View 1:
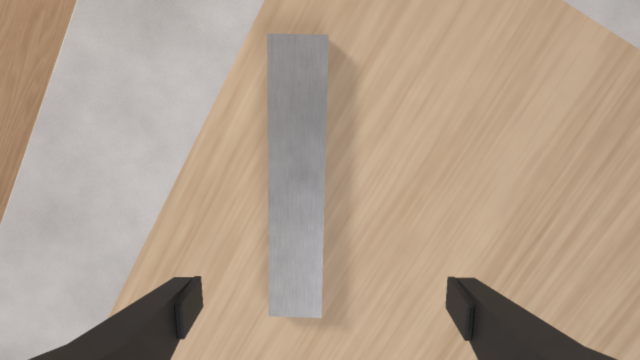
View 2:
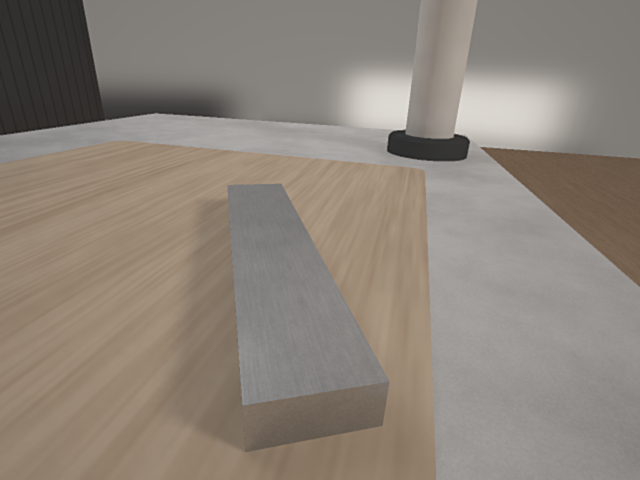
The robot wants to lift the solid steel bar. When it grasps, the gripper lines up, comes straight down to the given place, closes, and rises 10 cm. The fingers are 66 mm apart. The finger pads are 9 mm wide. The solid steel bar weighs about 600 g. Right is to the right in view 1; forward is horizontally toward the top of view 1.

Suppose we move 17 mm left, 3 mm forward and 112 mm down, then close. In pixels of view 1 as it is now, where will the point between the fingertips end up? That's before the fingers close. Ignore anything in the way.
(292, 188)

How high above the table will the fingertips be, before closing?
22 mm

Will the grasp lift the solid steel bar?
No.

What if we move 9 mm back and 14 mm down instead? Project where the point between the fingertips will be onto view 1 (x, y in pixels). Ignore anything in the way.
(323, 294)

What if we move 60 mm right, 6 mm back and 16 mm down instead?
(515, 285)

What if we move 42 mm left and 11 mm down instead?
(185, 273)
